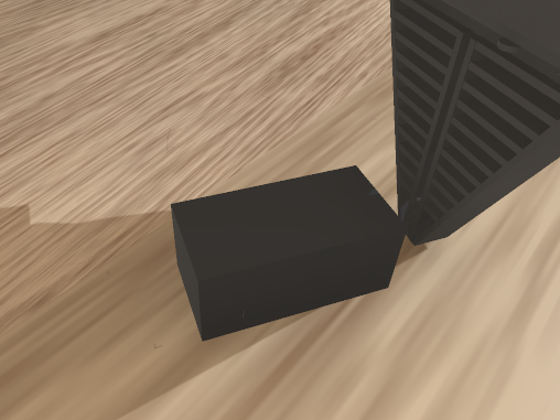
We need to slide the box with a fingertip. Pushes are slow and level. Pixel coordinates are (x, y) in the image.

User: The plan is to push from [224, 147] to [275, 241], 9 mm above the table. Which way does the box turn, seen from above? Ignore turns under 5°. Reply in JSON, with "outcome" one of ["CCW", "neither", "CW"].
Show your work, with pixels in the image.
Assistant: In the image, it goes mostly down.
The center of mass is at [284, 247]. Projected to the push's height, it's at [283, 257].
The push's line passes through the center of mass.
Pushing down, through the center of mass, slides it with almost no turn.
Answer: {"outcome": "neither"}
